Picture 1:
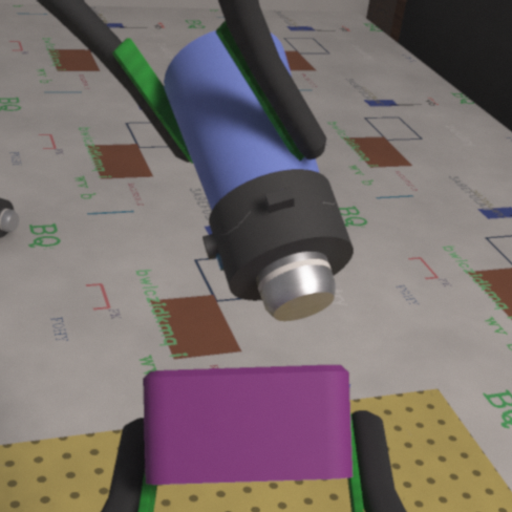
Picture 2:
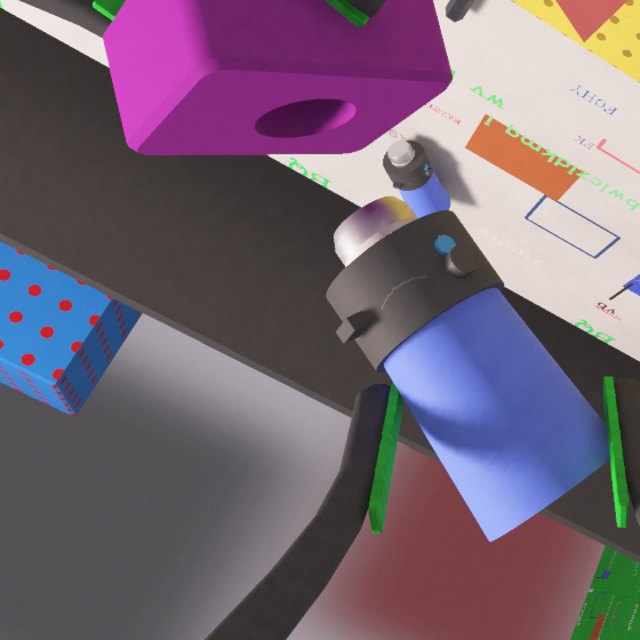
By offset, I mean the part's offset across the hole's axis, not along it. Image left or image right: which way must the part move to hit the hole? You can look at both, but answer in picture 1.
Image left

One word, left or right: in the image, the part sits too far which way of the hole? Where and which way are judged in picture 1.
right

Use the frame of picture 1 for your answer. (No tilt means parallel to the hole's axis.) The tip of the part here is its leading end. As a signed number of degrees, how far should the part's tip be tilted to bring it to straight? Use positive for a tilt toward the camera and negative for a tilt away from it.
-14°

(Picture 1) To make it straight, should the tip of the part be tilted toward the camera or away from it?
The tip should be tilted 14° away from the camera.

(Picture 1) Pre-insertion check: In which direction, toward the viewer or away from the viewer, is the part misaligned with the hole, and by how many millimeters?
Away from the viewer, 12 mm

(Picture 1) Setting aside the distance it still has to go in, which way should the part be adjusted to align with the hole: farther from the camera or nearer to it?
Nearer

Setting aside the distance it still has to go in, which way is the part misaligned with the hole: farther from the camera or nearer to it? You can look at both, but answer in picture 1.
Farther

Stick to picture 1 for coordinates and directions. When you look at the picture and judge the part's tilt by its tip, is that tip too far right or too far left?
The tip is too far right.
